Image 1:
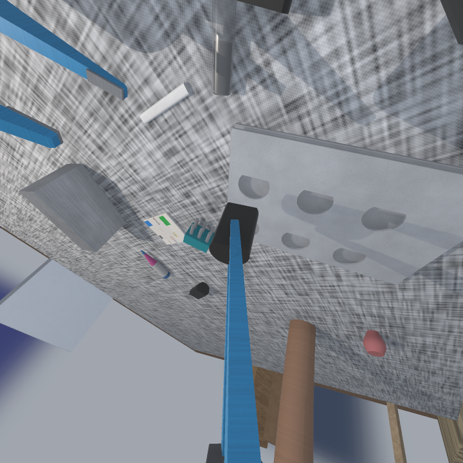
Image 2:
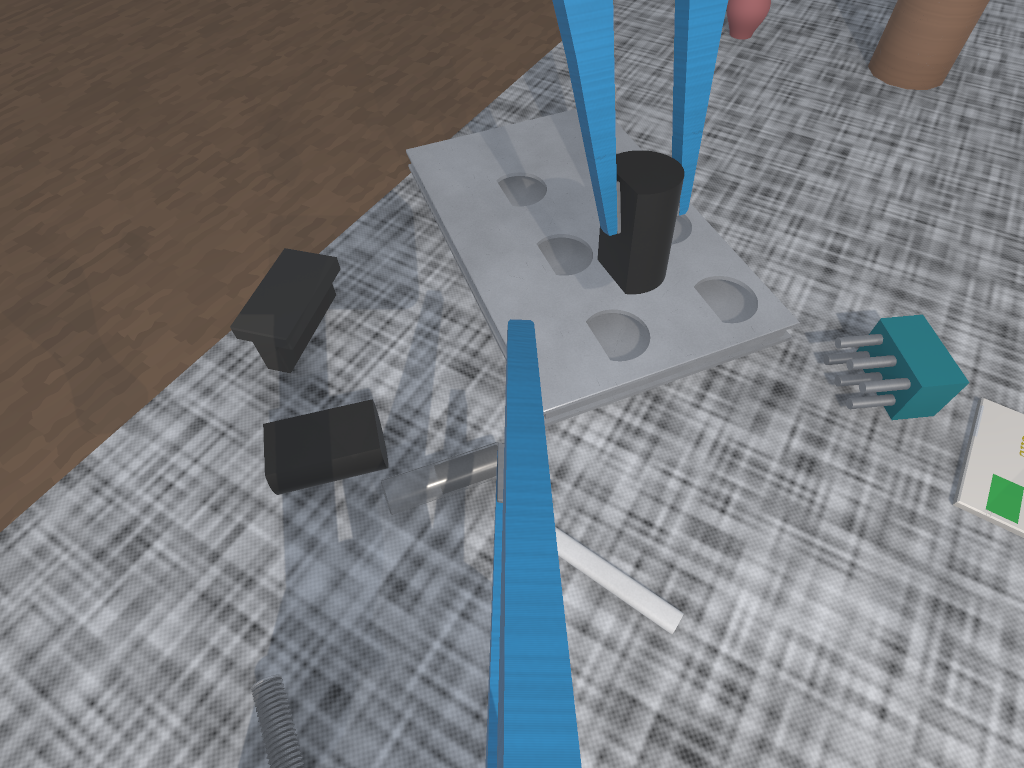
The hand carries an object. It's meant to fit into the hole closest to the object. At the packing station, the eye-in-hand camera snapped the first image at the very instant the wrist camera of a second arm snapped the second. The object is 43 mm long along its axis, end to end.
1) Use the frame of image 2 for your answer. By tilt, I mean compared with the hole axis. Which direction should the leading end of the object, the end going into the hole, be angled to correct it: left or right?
left
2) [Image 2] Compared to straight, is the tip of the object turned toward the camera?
Yes
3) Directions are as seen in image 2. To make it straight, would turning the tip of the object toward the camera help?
No
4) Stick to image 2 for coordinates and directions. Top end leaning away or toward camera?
away
